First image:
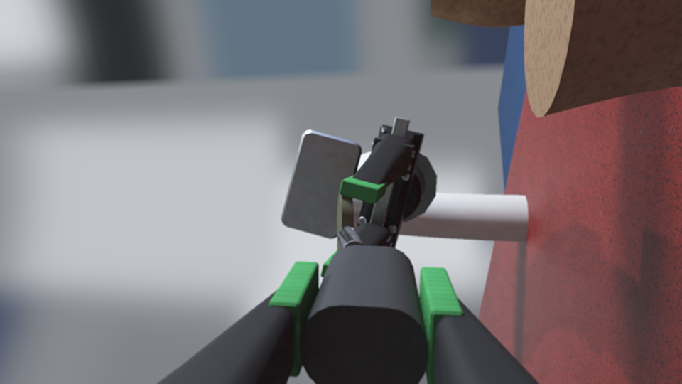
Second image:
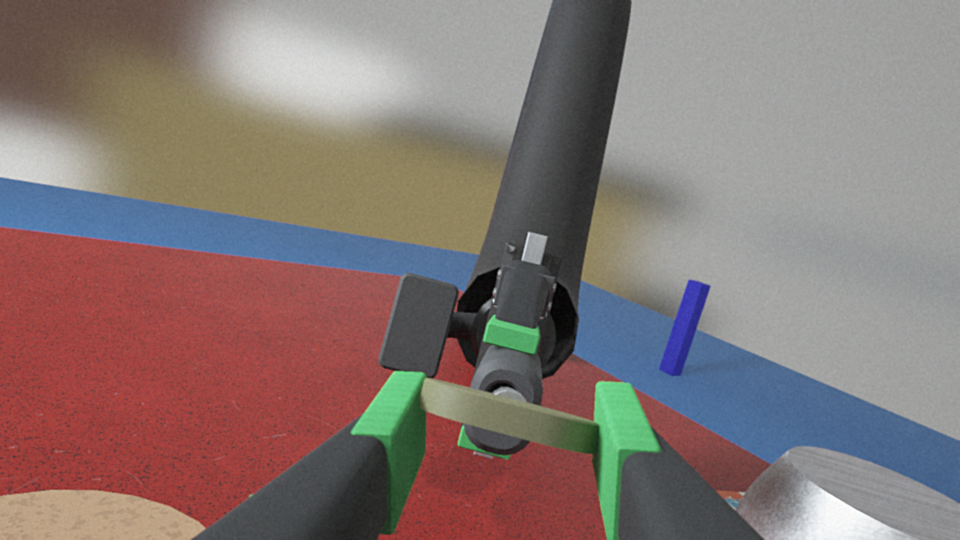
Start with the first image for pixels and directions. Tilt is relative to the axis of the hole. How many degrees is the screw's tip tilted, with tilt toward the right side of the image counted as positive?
11°
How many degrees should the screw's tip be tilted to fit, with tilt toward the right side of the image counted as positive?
-11°
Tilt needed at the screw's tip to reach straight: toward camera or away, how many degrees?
Away, 3°
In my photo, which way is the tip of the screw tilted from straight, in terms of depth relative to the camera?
Toward the camera
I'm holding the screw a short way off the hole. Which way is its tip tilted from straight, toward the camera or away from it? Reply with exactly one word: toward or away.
toward
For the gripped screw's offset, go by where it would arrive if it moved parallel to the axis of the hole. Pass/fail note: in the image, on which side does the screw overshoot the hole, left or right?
Left
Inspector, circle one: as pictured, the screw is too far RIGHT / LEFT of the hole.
Left
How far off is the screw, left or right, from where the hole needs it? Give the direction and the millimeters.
4 mm left
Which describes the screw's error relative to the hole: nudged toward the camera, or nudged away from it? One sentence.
It's nudged away from the camera.
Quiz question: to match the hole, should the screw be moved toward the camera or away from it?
Toward it
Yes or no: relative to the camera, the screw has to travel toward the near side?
Yes
